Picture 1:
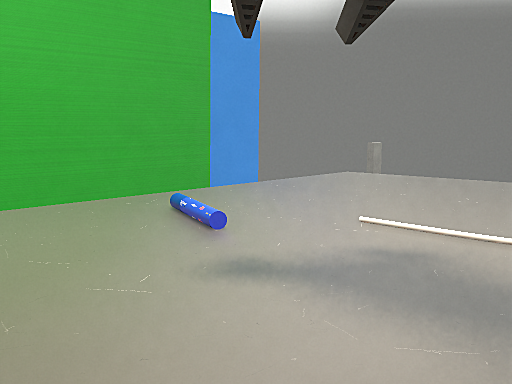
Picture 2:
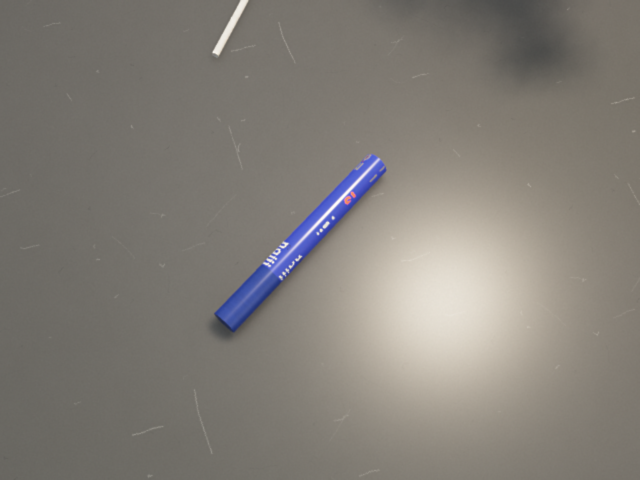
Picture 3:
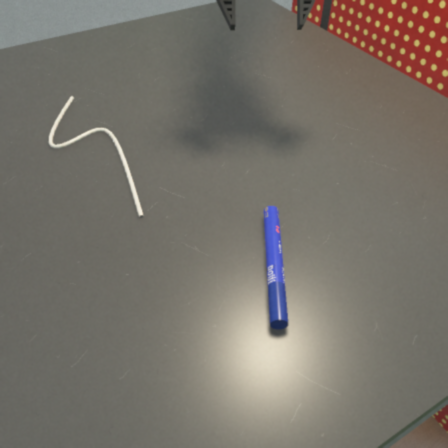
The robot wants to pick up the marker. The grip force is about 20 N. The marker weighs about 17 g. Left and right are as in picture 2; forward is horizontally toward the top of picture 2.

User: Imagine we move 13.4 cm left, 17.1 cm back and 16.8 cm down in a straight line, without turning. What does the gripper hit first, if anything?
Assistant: The table
